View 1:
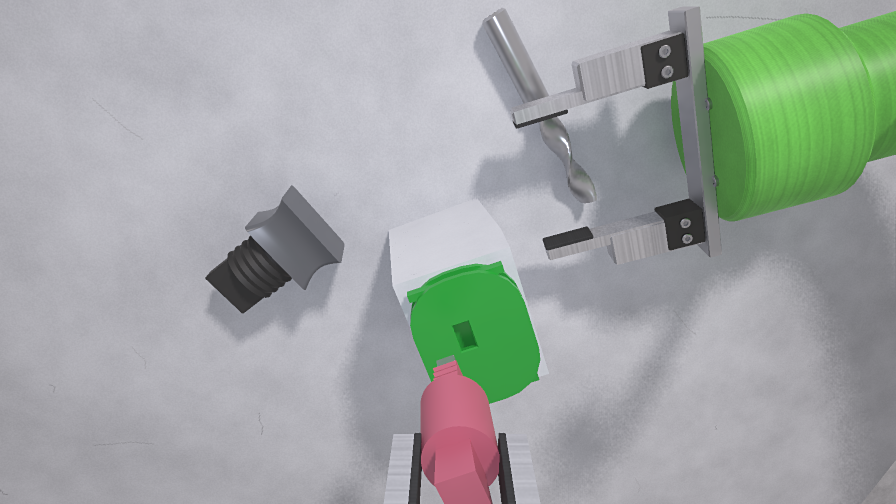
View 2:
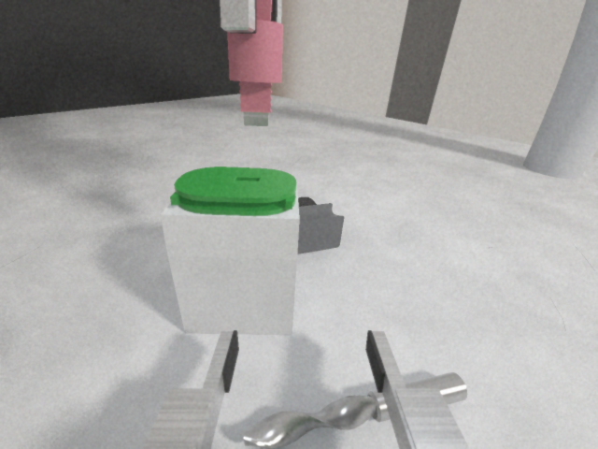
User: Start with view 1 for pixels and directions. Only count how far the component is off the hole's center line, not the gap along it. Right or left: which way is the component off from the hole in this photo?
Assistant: It's off to the left.
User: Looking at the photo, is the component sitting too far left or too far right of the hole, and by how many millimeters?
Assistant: Too far left, 6 mm
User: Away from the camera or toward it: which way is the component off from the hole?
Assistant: toward
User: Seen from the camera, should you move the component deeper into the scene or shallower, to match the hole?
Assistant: Deeper
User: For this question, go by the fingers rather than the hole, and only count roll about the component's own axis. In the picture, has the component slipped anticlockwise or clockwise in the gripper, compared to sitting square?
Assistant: anticlockwise
